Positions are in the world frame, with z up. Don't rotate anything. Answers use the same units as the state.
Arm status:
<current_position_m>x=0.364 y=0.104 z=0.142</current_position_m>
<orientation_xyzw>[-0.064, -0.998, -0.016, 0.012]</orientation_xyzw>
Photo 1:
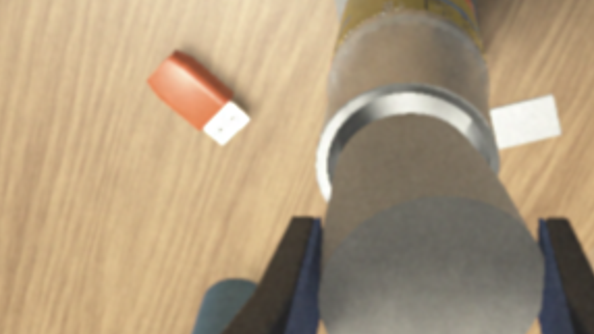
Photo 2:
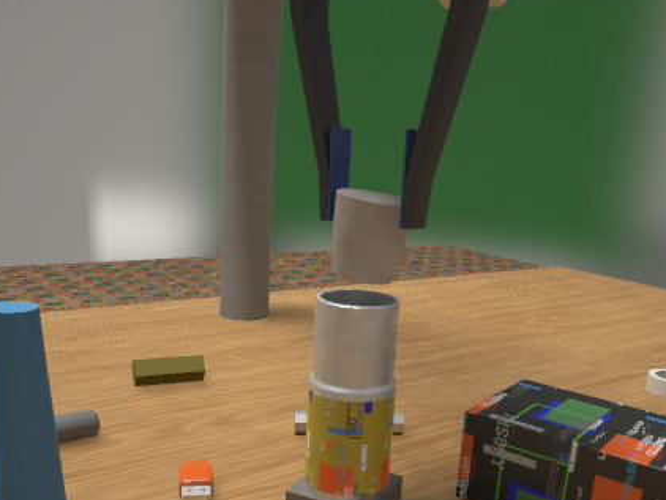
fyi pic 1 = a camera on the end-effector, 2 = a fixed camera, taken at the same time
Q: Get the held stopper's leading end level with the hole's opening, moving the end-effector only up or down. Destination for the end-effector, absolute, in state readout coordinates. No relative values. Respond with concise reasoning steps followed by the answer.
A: Now at x=0.364 y=0.104 z=0.142
Move by x=0.000 y=0.000 z=-0.010
x: 0.364 + 0.000 = 0.364
y: 0.104 + 0.000 = 0.104
z: 0.142 - 0.010 = 0.132
=> x=0.364 y=0.104 z=0.132
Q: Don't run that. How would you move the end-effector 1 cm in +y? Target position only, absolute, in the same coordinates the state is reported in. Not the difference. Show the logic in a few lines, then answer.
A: Now at x=0.364 y=0.104 z=0.142
Move by x=0.000 y=0.010 z=0.000
x: 0.364 + 0.000 = 0.364
y: 0.104 + 0.010 = 0.114
z: 0.142 + 0.000 = 0.142
=> x=0.364 y=0.114 z=0.142
